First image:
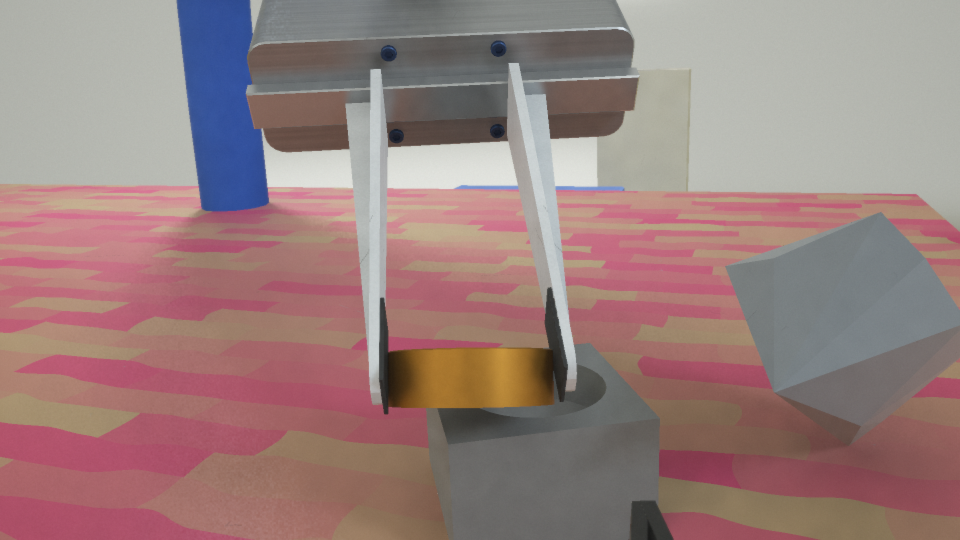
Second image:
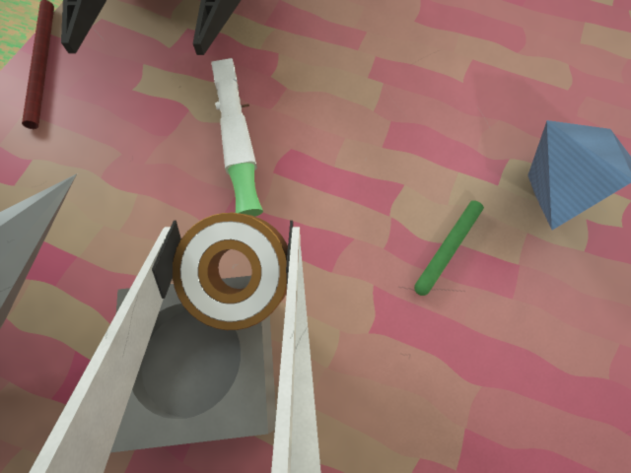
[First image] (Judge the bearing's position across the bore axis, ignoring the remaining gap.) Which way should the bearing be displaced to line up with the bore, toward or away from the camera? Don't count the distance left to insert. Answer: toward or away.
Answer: away
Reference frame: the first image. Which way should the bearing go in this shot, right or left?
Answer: It should go right.
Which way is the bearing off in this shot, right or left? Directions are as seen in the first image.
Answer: It's off to the left.
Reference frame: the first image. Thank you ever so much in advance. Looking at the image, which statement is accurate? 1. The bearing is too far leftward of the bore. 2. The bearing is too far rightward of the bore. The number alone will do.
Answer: 1
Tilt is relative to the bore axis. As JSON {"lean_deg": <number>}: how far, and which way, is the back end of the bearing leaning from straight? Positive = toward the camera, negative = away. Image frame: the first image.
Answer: {"lean_deg": -23}
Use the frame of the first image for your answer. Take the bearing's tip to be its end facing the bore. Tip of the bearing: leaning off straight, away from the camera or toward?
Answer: Toward
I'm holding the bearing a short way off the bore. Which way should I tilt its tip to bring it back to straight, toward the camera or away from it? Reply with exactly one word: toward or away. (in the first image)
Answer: away
